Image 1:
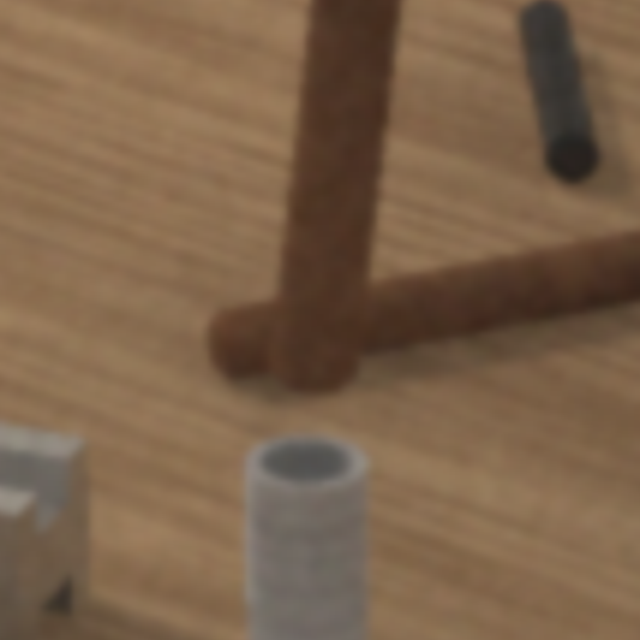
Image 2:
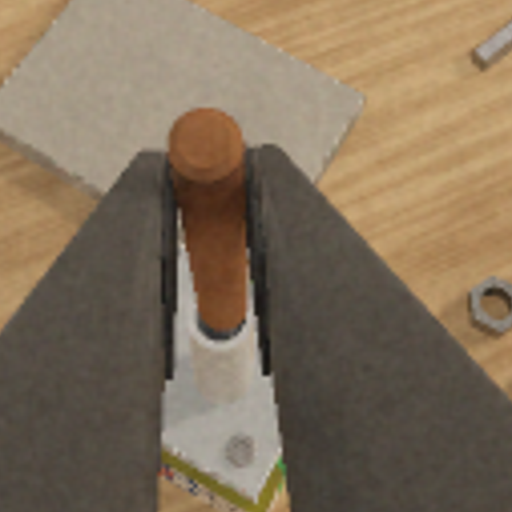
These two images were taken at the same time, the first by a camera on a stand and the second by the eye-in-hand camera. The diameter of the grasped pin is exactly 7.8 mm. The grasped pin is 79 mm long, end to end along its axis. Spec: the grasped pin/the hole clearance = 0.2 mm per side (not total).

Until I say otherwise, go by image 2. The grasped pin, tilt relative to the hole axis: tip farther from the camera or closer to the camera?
farther

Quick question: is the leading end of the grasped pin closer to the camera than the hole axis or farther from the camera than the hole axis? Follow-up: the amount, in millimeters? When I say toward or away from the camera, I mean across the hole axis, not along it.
0.8 mm closer
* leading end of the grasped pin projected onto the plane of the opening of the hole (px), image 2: [223, 321]
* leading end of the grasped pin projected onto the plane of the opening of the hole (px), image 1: [312, 457]
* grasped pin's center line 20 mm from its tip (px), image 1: [336, 171]
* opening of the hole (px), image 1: [306, 461]
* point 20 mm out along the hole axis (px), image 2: [218, 271]
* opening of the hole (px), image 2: [220, 316]
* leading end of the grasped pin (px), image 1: [311, 382]
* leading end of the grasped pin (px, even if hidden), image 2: [222, 305]

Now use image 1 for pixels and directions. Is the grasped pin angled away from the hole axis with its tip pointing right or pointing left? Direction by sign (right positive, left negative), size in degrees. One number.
-6
